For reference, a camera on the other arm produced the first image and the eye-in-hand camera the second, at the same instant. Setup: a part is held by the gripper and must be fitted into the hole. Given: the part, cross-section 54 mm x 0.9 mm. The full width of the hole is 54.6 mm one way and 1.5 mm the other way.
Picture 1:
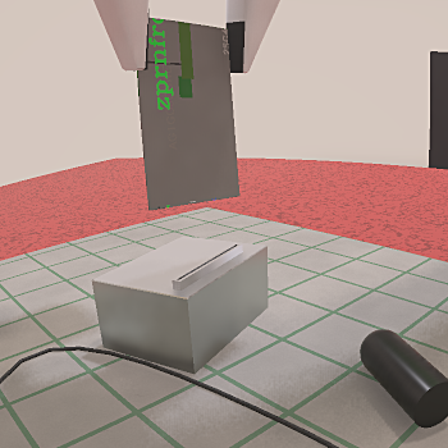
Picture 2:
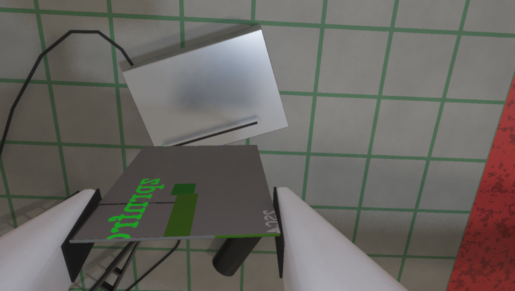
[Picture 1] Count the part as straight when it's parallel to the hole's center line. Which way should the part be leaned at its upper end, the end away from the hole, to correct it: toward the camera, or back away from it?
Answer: Toward the camera

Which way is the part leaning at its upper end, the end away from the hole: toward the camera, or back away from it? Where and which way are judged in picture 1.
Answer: Back away from it

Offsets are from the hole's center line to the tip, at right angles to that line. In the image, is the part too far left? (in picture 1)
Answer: Yes

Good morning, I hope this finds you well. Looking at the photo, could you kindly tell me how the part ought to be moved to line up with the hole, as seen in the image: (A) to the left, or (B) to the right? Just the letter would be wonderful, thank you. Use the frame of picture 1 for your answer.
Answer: B

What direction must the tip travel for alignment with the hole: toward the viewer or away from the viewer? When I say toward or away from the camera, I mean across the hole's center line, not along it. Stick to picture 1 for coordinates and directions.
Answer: Toward

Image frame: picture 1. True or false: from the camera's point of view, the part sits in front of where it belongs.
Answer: False

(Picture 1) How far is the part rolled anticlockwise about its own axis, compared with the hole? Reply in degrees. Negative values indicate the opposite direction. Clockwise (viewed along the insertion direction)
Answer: -17
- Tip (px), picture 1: [197, 202]
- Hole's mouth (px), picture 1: [210, 260]
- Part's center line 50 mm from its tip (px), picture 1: [188, 95]
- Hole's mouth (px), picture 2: [210, 135]
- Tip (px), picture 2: [201, 146]
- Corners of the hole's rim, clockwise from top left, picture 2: [165, 147], [255, 121], [256, 124], [166, 149]
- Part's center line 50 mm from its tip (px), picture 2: [190, 185]
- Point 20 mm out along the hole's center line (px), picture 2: [206, 150]
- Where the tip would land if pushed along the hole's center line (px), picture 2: [207, 127]
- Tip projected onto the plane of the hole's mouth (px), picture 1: [201, 258]
